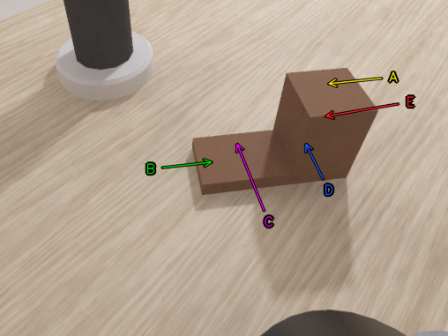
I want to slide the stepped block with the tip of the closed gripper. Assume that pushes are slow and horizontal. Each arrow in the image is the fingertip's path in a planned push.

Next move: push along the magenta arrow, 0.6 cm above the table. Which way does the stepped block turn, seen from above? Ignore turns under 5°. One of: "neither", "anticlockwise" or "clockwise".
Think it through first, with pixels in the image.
The push goes from (264, 210) to (237, 144).
In the image, it goes mostly up.
The center of mass is at (300, 134). Projected to the push's height, it's at (294, 154).
The push's line passes left of the center of mass.
Pushing up, left of the center of mass, turns it clockwise.
Answer: clockwise
